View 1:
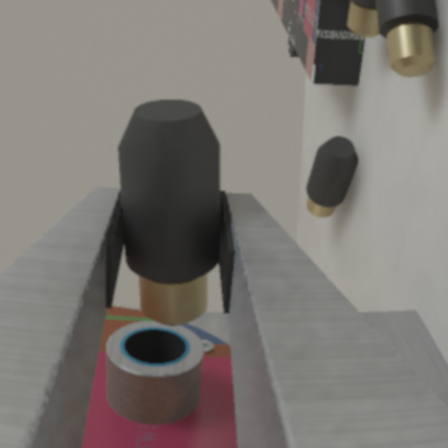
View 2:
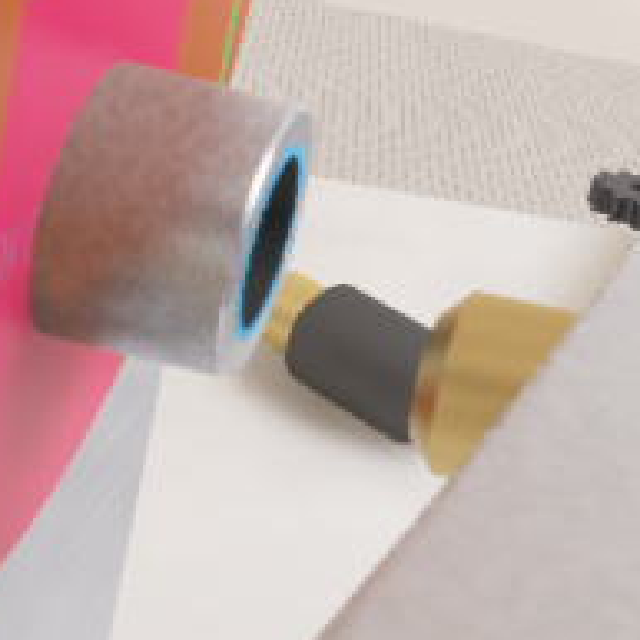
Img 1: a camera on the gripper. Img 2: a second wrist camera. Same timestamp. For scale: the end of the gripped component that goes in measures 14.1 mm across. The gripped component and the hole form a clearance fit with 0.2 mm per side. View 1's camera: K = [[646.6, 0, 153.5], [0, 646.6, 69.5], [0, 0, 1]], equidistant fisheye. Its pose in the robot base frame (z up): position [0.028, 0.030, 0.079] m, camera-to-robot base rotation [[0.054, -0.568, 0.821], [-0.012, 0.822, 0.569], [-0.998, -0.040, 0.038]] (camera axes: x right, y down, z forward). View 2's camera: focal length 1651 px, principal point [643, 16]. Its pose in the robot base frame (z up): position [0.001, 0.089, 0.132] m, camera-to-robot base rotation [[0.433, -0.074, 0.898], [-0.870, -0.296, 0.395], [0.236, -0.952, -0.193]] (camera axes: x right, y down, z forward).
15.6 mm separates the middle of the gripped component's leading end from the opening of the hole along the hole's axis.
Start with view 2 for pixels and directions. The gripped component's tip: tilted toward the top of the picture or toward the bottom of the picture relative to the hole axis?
down

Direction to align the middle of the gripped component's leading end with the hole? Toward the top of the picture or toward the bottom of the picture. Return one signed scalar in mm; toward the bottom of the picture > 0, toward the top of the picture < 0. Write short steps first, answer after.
Tip at [428, 375], hole at [270, 241]
Gap along the axis ≈ 15.6 mm
Pushed straight in, it lands at [229, 326]
Its miss has a component of 92.3 px toward the bottom of the picture
Scale that way ≈ 13.01 px/mm
Offset = 92.3 / 13.01 = 7.1 mm
Final answer: -7.1

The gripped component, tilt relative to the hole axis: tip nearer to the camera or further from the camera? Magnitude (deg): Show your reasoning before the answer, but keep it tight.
If it were straight, the gripped component would be seen about 86° from end-on
It's seen about 80° from end-on
Its tail end leans 86 - 80 = 6° nearer to the camera, so its tip points further from the camera
Final answer: 6° further

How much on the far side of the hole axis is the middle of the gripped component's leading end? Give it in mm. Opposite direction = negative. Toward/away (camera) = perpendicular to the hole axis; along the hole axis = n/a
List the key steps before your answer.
View 2: tip at [428, 375], hole at [270, 241]
View 1: tip at [174, 311], hole at [155, 346]
Let g be the gap along the axis, d the offset away from view 2's camera, and s the offset downward in view 2
s ≈ 7.1 mm
In view 2 it looks 14.1 mm out along the axis: 0.98 g + 0.18 d = 14.1
In view 1 it looks 3.7 mm across the axis (right is positive): 0.41 d + 0.91 s = 3.7
Solving: g = 15.6 mm, d = -6.7 mm
Final answer: -6.7
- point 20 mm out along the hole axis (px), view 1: [158, 272]
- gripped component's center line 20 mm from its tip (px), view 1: [171, 230]
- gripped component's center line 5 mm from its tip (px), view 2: [492, 389]
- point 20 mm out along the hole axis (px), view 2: [511, 301]
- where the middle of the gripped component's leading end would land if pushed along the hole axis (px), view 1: [171, 369]
